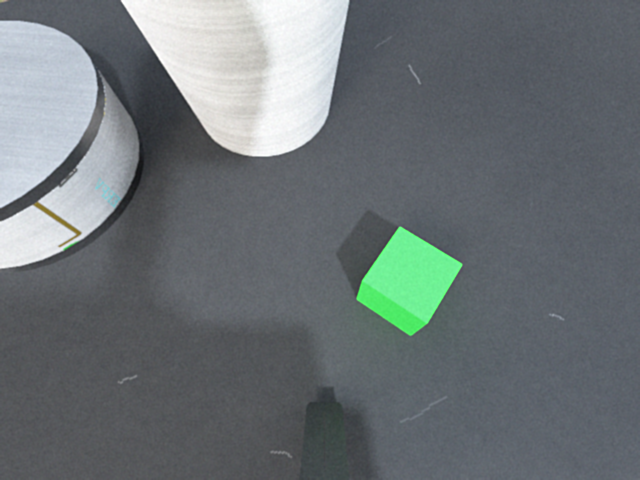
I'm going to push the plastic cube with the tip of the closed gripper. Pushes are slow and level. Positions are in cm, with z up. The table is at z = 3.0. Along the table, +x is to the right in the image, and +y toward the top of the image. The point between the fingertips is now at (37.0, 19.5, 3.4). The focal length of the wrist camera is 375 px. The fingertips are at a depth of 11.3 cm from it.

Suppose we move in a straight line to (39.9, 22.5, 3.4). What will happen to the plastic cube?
It slides, and turns counterclockwise by about 30° (seen from above).

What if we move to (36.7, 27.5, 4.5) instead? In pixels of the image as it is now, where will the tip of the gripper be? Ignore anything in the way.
(313, 165)
